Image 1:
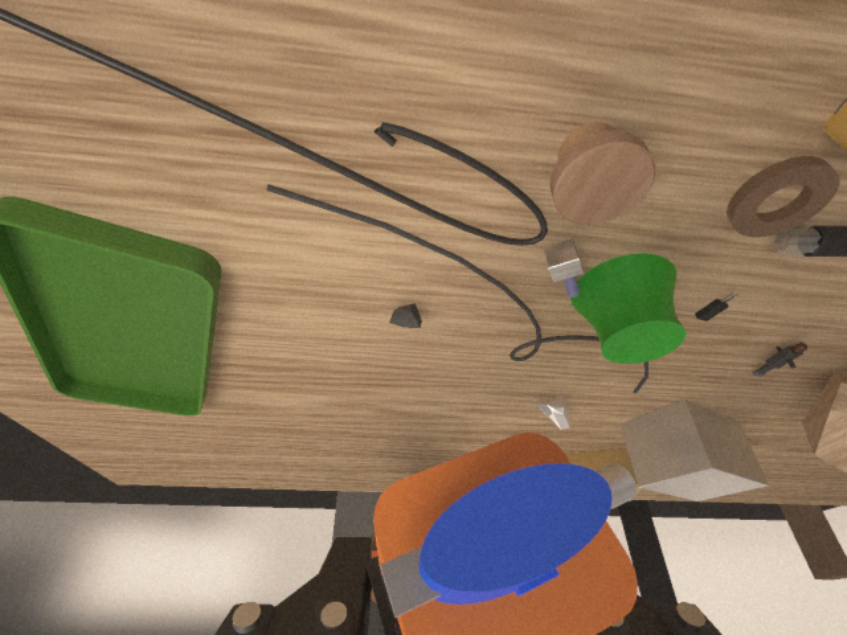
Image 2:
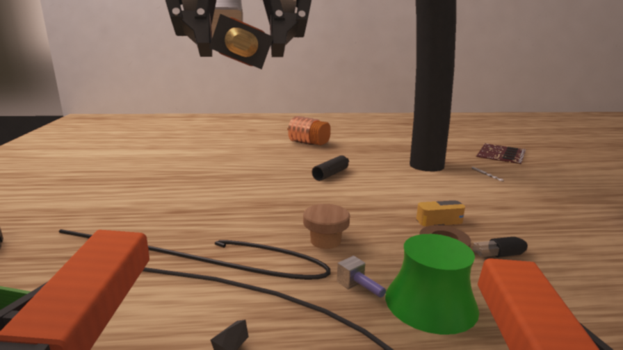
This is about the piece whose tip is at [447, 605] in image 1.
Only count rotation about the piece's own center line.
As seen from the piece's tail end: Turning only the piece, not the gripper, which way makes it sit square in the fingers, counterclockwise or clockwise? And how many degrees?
clockwise, 21.9°
